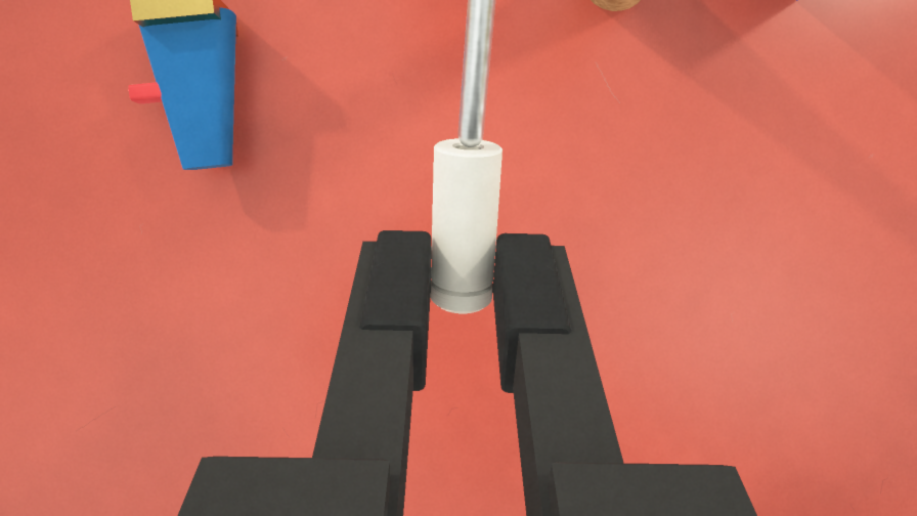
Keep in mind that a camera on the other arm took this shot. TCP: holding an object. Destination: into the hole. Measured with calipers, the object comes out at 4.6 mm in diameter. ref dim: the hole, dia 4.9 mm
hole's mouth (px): (468, 146)
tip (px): (469, 146)
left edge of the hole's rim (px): (454, 145)
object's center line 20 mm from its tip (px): (479, 26)
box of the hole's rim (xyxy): [454, 142, 481, 149]
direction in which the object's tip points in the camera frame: [-0.07, 0.91, 0.40]
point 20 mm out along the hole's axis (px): (473, 27)

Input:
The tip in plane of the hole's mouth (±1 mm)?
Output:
yes
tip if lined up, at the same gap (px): (468, 145)
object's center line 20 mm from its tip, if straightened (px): (475, 26)
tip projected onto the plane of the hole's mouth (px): (469, 147)

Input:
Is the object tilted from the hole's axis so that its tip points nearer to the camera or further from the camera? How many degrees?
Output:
0°

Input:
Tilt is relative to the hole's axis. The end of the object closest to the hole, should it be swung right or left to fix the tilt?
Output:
It should be swung right.

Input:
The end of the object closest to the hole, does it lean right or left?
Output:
It leans left.
